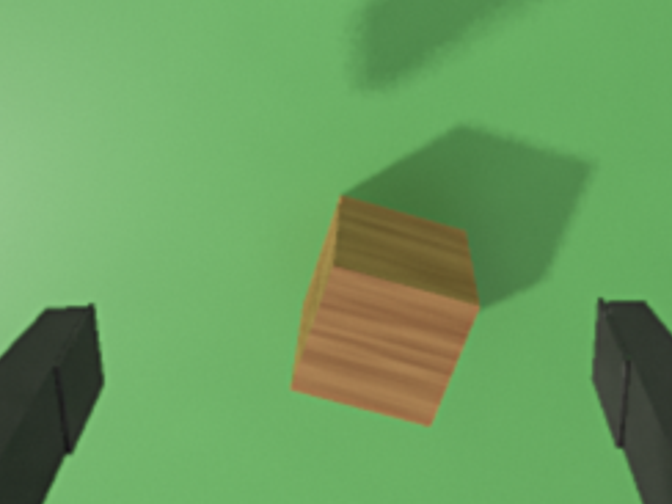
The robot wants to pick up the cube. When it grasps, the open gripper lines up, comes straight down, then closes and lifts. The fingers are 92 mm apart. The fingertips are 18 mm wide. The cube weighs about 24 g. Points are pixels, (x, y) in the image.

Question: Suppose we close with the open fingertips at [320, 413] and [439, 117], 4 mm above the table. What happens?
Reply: It's held firmly, and lifts cleanly.
